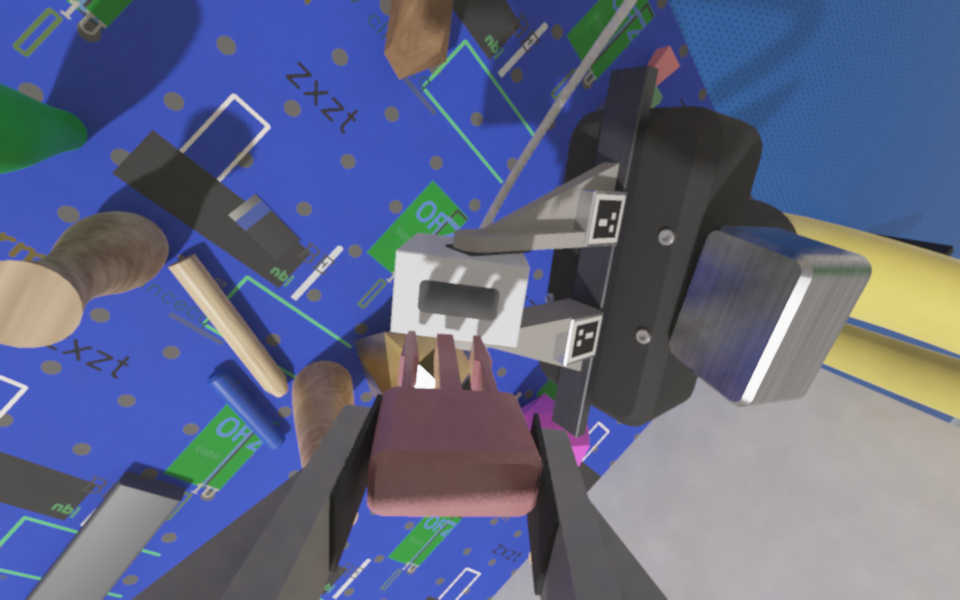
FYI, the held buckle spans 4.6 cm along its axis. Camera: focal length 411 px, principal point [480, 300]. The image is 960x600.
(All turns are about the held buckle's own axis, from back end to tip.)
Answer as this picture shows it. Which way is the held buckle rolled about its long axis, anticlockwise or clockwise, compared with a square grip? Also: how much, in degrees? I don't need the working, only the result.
0.0 degrees
